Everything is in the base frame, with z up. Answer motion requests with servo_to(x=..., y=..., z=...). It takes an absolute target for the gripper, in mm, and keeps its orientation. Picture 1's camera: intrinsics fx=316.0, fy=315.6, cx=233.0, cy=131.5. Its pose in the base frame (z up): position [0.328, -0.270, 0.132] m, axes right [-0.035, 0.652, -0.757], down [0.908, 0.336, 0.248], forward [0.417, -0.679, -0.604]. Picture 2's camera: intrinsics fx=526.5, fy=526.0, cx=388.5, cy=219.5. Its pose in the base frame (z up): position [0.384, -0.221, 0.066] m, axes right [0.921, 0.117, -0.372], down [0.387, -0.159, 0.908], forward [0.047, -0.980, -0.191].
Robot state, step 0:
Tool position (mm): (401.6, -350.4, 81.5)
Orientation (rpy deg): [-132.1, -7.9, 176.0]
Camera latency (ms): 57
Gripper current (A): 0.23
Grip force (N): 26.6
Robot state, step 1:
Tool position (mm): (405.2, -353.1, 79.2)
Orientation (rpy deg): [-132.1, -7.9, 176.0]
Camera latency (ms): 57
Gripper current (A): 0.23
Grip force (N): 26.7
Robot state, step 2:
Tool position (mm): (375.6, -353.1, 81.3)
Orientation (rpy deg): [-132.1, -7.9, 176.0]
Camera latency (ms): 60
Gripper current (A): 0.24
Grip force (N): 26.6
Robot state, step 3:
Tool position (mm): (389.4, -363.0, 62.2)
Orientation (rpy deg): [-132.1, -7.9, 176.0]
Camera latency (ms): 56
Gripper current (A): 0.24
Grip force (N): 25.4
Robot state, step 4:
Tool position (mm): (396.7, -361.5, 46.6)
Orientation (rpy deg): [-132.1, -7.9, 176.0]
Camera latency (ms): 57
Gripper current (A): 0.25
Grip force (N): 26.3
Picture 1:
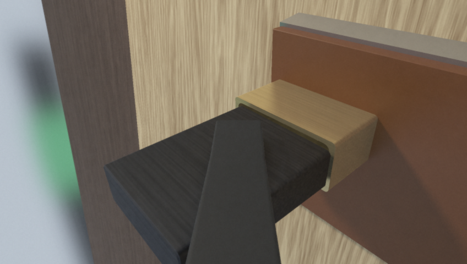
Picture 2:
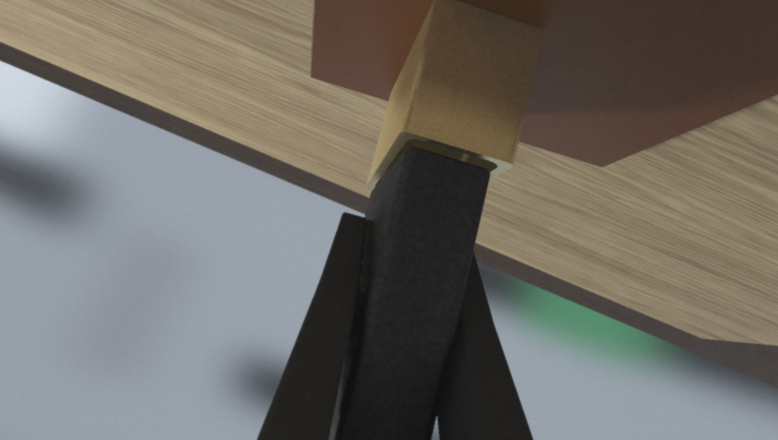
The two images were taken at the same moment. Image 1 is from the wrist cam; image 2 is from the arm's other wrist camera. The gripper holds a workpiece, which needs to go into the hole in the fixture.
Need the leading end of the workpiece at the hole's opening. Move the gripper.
servo_to(x=397.7, y=-365.1, z=43.9)
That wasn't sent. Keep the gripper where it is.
servo_to(x=396.7, y=-361.5, z=46.6)
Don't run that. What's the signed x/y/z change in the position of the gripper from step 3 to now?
(7.3, 1.5, -15.6)
